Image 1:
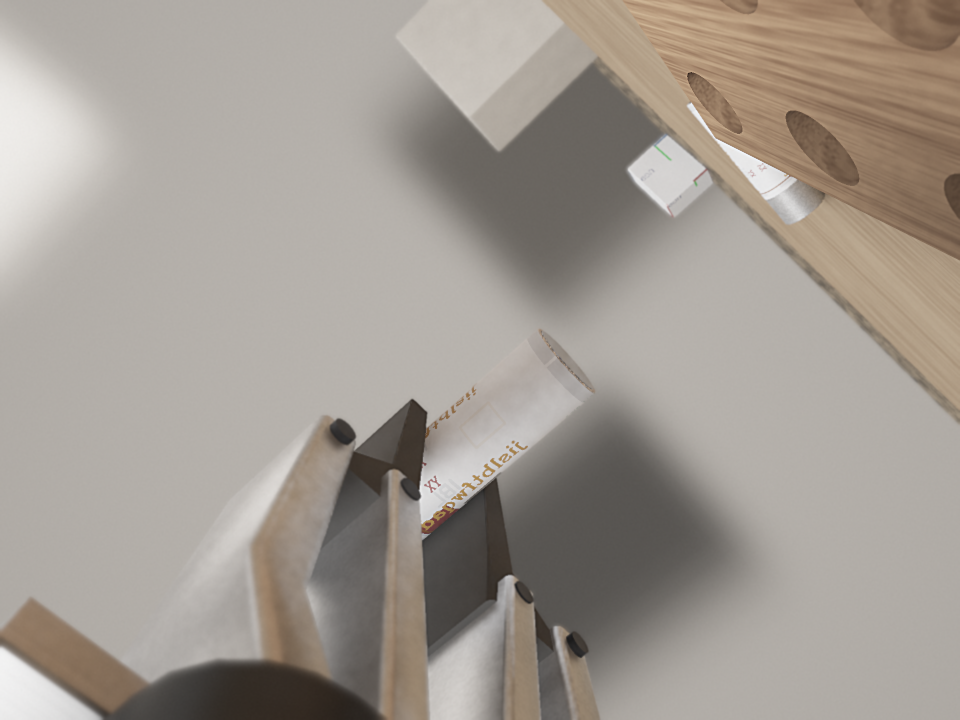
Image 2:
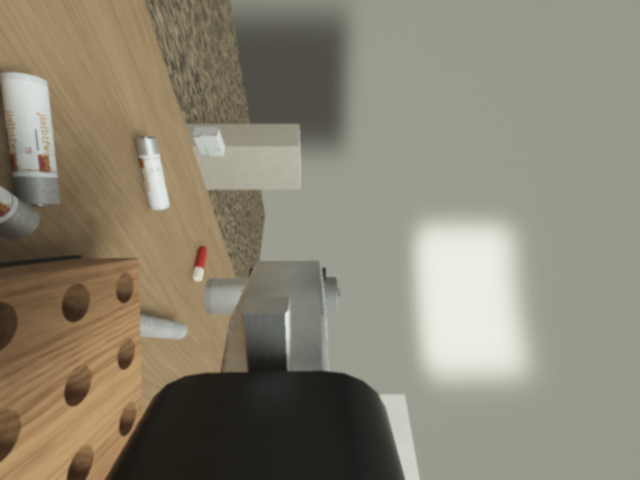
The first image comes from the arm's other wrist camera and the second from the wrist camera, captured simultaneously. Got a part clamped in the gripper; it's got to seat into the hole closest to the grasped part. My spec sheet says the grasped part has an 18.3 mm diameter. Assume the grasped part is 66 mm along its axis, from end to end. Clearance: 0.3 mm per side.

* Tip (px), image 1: (567, 359)
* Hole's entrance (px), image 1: (821, 148)
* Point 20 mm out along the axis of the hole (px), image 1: (737, 222)
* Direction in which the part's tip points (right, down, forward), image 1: [0.73, -0.66, -0.20]
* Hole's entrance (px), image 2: (76, 302)
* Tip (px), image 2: (209, 296)
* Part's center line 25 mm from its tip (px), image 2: (258, 295)
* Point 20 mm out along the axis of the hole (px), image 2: (118, 302)
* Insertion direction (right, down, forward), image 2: [-1.00, 0.00, -0.02]
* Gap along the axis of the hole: 62.8 mm
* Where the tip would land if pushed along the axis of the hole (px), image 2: (83, 297)
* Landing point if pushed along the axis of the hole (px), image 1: (809, 148)
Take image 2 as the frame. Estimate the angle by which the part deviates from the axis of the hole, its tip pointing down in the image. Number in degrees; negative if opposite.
0
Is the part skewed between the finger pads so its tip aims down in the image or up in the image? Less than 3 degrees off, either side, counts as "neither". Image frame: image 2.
neither
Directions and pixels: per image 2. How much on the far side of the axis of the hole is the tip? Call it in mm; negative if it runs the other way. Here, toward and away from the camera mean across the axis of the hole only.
4.5
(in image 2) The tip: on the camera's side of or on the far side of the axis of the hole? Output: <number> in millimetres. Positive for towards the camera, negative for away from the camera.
-4.5
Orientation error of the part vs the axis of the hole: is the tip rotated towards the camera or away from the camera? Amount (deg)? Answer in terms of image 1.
0 degrees
